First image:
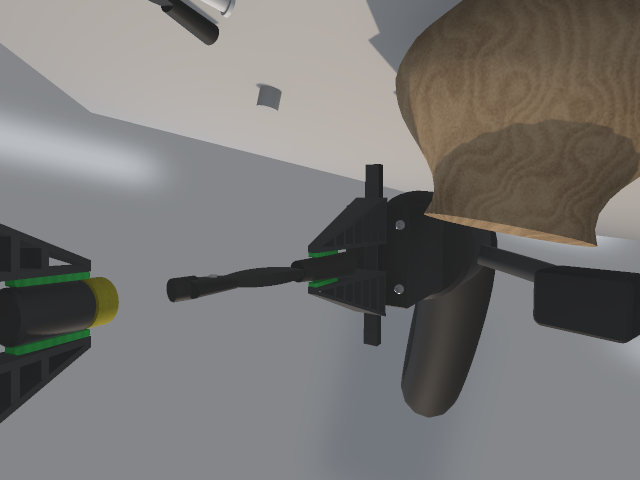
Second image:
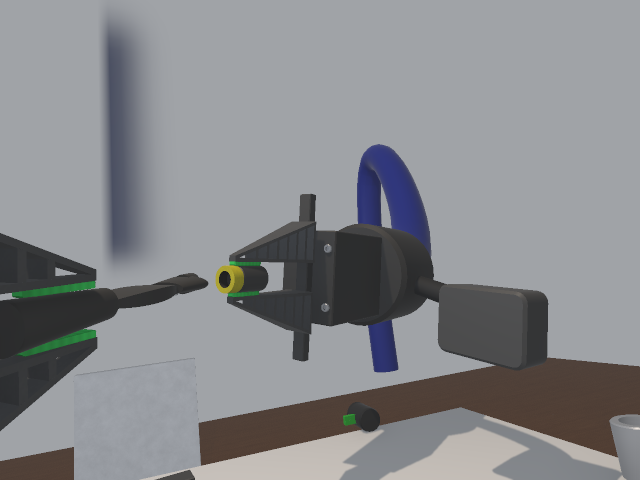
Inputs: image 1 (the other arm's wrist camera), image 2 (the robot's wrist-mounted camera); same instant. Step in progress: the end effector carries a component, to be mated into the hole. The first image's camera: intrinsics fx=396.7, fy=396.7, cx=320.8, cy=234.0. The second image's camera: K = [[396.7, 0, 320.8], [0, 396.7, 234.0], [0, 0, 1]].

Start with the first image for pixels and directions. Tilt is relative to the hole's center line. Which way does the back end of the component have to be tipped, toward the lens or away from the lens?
Away from the lens
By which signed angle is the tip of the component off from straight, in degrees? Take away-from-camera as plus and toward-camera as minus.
+26°
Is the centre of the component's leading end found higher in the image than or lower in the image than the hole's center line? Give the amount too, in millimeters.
Lower, 0.9 mm
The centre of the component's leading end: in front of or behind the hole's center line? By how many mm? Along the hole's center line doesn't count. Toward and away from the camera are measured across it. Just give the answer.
In front, 4.6 mm
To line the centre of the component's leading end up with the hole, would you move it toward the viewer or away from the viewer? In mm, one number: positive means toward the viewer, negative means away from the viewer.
-4.6
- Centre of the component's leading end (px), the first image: x=171, y=290
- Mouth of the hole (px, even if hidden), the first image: x=100, y=300
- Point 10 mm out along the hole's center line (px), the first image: x=129, y=295
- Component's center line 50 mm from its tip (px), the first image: x=292, y=272
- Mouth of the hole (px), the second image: x=224, y=279
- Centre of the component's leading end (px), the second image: x=191, y=282
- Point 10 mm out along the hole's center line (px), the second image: x=207, y=280
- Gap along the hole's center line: 22.0 mm
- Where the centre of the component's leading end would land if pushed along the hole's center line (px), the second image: x=231, y=280
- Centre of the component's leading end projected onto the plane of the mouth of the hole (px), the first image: x=113, y=301
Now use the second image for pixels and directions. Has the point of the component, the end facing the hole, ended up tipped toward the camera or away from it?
Away from it
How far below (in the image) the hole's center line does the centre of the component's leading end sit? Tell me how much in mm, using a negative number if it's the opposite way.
+0.5
